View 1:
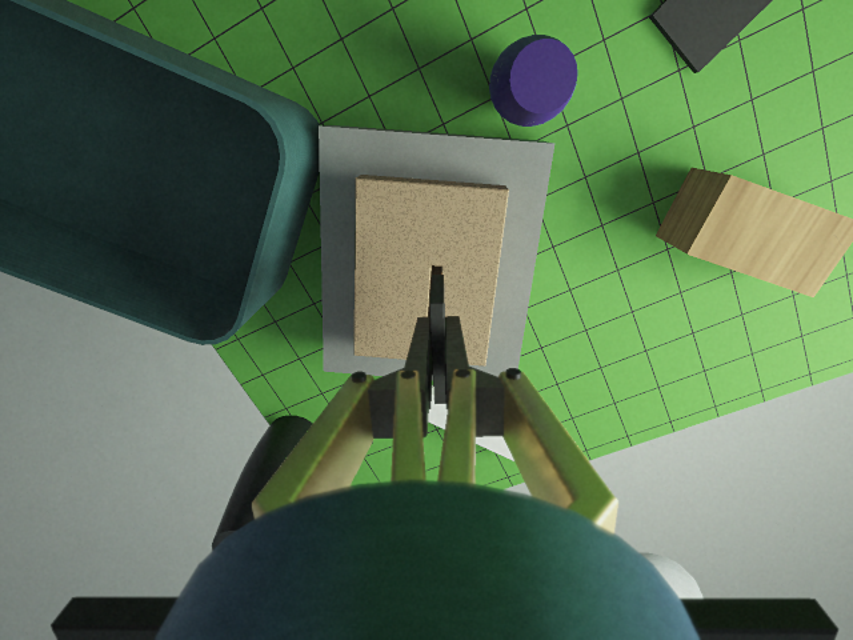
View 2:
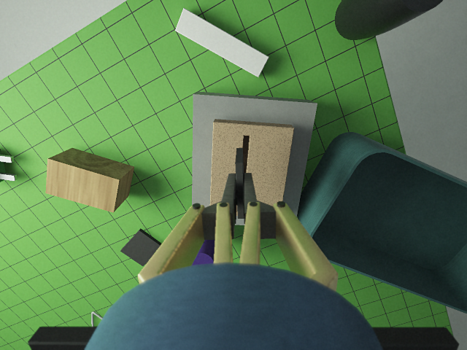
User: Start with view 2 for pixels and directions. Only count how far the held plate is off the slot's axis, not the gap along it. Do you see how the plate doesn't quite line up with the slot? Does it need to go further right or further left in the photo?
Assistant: It needs to go further right.

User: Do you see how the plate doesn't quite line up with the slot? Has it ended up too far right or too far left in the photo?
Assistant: It's ended up too far left.

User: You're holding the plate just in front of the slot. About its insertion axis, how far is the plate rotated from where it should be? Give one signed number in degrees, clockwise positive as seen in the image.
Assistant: -6.6°

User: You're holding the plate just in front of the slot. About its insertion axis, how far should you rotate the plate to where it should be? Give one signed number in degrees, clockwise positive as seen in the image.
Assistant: +6.6°

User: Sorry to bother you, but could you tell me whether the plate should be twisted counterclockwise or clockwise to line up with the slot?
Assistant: Clockwise

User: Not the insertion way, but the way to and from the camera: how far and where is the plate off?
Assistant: 3.6 mm too far from the camera

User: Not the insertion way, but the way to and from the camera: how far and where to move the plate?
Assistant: 3.6 mm closer to the camera
